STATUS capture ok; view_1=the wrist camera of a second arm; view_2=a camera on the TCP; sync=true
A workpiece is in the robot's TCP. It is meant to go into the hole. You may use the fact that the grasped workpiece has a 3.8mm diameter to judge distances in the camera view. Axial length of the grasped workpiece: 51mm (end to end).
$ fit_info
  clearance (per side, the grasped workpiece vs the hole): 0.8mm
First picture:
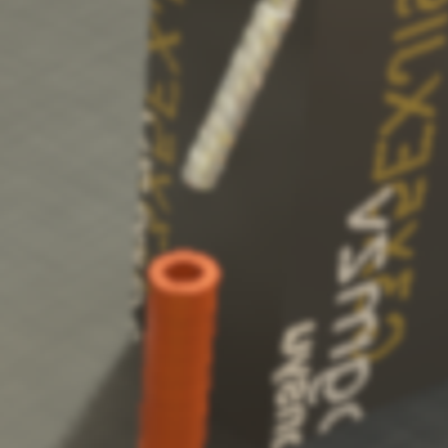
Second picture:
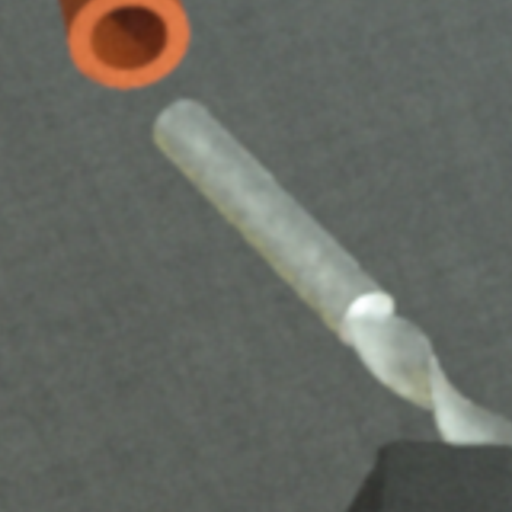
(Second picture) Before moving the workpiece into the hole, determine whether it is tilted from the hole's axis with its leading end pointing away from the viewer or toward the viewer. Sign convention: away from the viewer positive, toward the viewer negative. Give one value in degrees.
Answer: -8
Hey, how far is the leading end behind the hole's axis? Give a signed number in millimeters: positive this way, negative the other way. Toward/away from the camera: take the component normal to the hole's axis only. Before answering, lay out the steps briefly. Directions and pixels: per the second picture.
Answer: The second picture: leading end at (176, 121), hole at (129, 37)
The first picture: leading end at (196, 182), hole at (183, 272)
Let g be the gap along the axis, d the offset away from the second picture's camera, and s the offset to the right in the second picture
s ≈ 1.5 mm
In the second picture it looks 6.1 mm out along the axis: 0.55 g + 0.84 d - 0.01 s = 6.1
In the first picture it looks 10.7 mm out along the axis: 0.83 g - 0.42 d + 0.37 s = 10.7
Solving: g = 11.9 mm, d = -0.5 mm
Final answer: -0.5
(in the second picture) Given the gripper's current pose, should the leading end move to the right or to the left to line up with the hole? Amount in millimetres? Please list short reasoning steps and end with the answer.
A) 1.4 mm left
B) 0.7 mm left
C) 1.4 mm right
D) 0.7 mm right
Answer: Leading end at (176, 121), hole at (129, 37)
Gap along the axis ≈ 12.0 mm
Pushed straight in, it lands at (147, 25)
Its miss has a component of 21.1 px to the right
Scale that way ≈ 14.57 px/mm
Offset = 21.1 / 14.57 = 1.4 mm
Final answer: A
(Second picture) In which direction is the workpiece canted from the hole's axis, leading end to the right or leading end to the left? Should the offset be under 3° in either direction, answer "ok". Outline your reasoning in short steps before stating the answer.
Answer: Leading end at (176, 121)
30 mm back along its center line: (437, 393)
If it were straight, that would be at (264, 420)
The difference has a component of 177.1 px to the right
At about 17.69 px/mm, that's 177.1 / 17.69 = 10.0 mm
Its tail end leans asin(10.0 / 30) = 19° that way, so its leading end points to the left
Final answer: left
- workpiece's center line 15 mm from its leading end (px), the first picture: (248, 69)
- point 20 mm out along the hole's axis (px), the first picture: (194, 129)
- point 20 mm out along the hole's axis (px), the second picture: (176, 205)
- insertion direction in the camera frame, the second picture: [-0.30, -0.57, 0.77]
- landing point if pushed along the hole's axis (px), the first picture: (190, 266)
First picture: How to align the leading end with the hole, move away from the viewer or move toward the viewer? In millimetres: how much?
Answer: 1.4 mm toward
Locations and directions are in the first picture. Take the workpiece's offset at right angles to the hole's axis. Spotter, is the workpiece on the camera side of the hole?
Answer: No
